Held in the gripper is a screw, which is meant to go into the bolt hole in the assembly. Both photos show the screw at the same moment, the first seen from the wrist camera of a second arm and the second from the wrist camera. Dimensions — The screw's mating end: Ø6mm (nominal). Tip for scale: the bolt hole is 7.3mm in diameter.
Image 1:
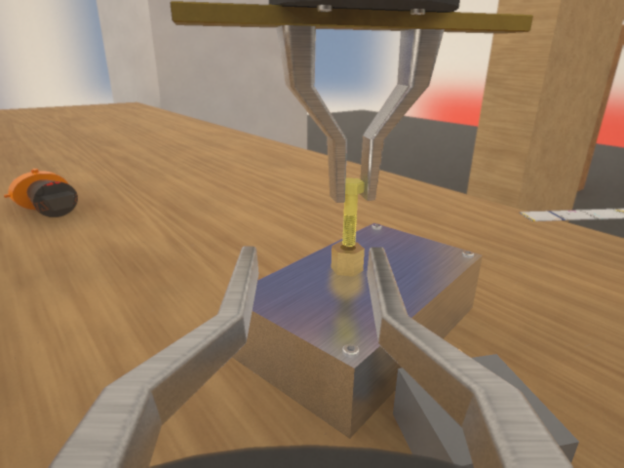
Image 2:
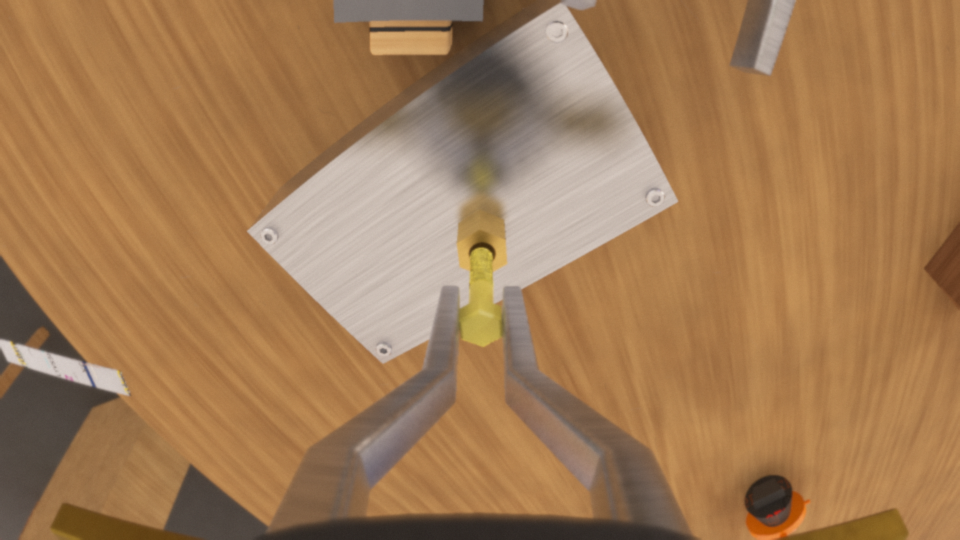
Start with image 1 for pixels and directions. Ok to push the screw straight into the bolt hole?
Yes. It's lined up and straight, so guide it straight in.

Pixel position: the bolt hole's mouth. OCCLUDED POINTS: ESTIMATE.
x=348, y=247

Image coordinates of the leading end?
x=348, y=243

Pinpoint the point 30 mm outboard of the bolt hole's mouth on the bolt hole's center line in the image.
x=351, y=184

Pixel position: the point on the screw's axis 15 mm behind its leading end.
x=350, y=213

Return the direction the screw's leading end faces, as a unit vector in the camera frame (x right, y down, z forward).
[-0.01, 0.92, 0.40]

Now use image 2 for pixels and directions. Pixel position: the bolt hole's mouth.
x=482, y=253

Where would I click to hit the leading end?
x=481, y=257

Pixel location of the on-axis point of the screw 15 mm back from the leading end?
x=481, y=290

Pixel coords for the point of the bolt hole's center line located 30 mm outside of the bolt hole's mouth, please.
x=482, y=326

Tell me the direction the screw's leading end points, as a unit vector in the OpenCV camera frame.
[0.01, -0.55, 0.83]

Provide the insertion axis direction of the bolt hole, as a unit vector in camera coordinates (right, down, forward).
[0.01, -0.56, 0.83]

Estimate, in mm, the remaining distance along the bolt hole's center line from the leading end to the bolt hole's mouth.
2 mm

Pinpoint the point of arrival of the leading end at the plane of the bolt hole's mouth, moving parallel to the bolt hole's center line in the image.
x=481, y=253

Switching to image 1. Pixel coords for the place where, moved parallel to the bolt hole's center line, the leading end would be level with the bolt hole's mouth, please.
x=348, y=247
